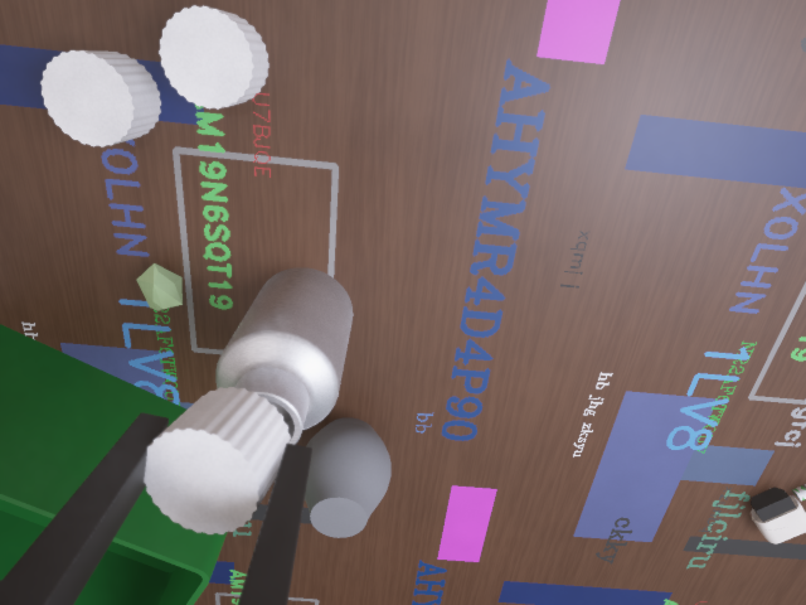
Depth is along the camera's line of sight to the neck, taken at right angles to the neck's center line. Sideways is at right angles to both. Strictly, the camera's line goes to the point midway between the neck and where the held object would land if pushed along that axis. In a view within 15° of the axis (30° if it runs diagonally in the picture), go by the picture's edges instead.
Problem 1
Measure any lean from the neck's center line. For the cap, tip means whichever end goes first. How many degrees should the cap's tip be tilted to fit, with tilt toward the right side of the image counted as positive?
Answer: -11°
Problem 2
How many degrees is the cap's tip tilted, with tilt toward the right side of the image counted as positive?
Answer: 11°
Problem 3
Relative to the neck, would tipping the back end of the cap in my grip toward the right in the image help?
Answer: Yes
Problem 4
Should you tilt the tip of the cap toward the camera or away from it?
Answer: toward
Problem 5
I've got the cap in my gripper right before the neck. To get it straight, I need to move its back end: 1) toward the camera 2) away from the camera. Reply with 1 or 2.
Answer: 2
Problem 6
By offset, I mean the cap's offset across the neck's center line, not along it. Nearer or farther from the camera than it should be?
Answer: nearer
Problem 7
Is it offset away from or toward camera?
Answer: Toward
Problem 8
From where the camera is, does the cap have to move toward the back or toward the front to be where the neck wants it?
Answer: back
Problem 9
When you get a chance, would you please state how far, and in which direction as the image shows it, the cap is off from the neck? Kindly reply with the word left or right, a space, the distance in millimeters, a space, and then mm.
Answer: left 5 mm
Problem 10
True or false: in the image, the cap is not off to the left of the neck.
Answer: False
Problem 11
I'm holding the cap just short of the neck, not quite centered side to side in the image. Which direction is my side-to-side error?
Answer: Leftward.
